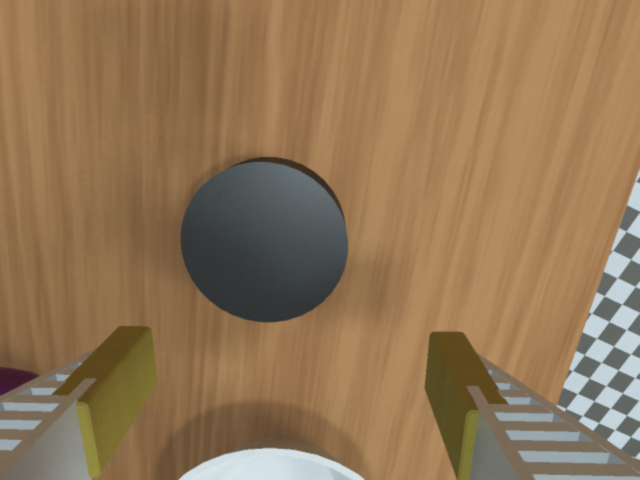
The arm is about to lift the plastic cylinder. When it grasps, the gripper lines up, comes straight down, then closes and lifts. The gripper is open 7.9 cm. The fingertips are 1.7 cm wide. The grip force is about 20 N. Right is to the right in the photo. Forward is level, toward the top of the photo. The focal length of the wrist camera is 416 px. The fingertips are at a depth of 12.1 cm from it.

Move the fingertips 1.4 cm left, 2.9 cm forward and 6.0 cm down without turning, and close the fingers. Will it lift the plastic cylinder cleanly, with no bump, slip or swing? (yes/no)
yes
